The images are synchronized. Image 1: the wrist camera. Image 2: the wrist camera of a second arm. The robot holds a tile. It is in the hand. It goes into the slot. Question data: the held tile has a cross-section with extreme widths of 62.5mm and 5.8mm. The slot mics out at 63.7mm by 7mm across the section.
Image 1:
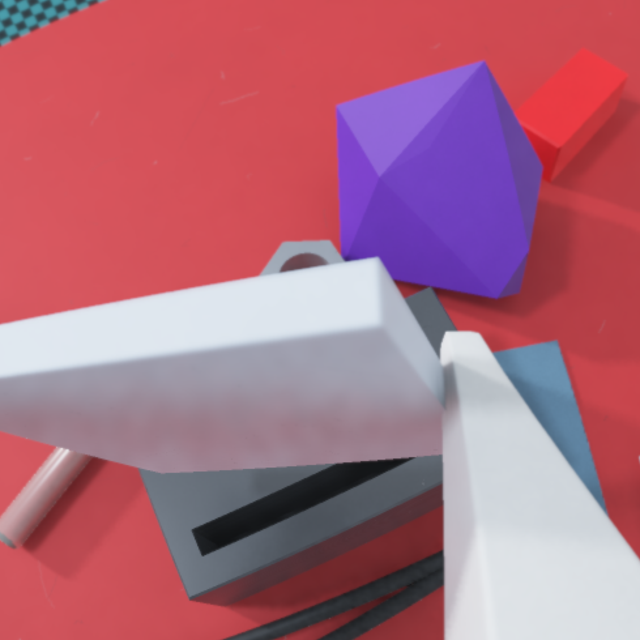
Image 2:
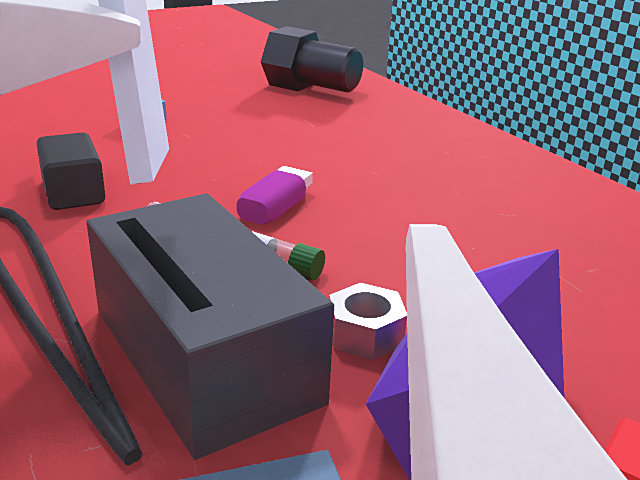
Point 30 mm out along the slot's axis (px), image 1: (307, 454)
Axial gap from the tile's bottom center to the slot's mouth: 32.8 mm
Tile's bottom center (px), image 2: (152, 164)
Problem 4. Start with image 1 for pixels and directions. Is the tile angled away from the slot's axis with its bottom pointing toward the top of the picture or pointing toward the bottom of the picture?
Up
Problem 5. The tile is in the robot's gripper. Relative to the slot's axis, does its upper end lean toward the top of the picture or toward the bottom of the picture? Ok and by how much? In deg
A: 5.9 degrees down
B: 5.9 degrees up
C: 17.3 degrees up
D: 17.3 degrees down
A
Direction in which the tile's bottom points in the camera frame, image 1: [0.32, 0.29, 0.90]
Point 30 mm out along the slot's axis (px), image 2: (152, 173)
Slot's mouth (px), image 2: (159, 259)
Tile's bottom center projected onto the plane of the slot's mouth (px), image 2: (160, 259)
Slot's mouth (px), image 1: (320, 487)
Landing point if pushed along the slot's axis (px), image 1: (320, 486)
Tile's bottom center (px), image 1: (306, 449)
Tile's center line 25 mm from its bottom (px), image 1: (250, 425)
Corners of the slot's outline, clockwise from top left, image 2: (115, 221), (134, 217), (213, 305), (190, 312)
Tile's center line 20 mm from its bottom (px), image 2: (141, 96)
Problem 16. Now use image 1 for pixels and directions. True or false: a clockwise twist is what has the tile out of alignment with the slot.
True
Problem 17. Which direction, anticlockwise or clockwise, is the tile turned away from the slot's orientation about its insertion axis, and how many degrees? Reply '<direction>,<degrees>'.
clockwise,24.7
